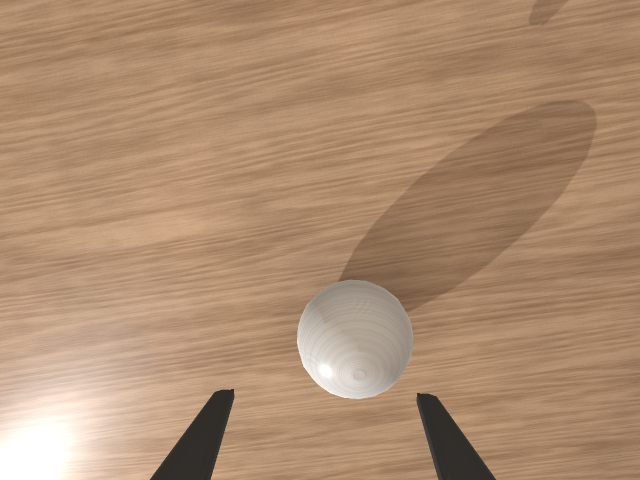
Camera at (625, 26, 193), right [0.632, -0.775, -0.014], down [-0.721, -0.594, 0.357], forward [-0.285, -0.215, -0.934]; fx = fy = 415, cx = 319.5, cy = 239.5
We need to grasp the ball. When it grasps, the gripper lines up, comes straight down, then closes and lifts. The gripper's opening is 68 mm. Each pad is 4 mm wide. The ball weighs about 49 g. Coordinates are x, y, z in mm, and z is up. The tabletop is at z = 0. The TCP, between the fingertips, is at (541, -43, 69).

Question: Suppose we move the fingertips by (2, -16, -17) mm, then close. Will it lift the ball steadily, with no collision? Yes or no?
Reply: No
